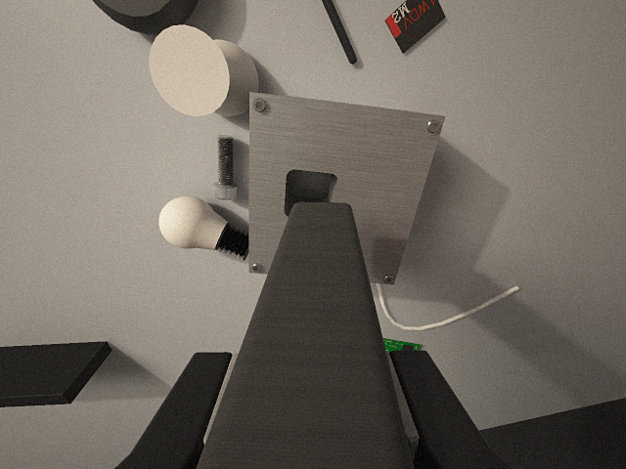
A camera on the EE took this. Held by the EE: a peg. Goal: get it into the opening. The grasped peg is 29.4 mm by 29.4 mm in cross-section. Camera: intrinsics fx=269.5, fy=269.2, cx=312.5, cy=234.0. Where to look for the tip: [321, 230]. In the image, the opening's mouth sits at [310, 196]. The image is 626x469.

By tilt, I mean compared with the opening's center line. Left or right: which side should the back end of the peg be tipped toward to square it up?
Right
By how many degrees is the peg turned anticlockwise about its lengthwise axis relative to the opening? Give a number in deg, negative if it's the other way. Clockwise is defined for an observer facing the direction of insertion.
6.4
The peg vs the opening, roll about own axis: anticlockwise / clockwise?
Anticlockwise
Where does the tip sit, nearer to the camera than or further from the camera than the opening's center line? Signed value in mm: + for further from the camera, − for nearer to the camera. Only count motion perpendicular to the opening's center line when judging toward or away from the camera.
5.4
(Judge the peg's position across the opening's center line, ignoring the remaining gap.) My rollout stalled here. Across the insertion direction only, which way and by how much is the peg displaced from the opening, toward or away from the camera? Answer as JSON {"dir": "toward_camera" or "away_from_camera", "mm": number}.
{"dir": "away_from_camera", "mm": 5.4}
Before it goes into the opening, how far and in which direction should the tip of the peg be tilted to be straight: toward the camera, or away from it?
2.4° toward the camera
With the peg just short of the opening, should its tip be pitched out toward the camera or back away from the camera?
Out toward the camera
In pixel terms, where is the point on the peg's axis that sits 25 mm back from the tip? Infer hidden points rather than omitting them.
[320, 254]
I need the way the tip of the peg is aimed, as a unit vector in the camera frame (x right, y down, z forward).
[0.05, -0.42, 0.91]
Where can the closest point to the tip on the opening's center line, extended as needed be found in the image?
[310, 221]
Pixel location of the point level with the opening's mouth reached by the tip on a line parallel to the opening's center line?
[319, 204]
